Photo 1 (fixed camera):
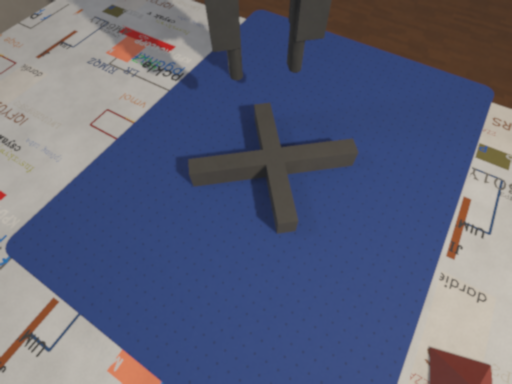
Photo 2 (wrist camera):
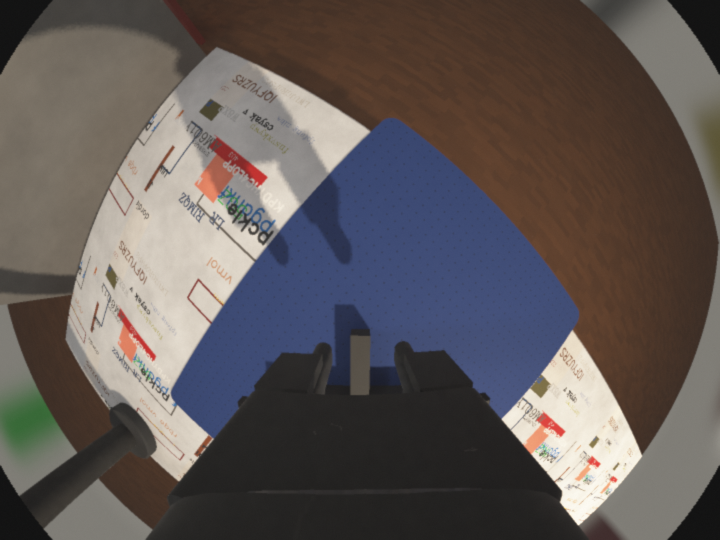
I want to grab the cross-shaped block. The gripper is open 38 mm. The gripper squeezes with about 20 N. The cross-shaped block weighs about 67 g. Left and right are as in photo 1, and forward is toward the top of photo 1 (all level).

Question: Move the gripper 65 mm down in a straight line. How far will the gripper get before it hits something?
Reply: About 57 mm
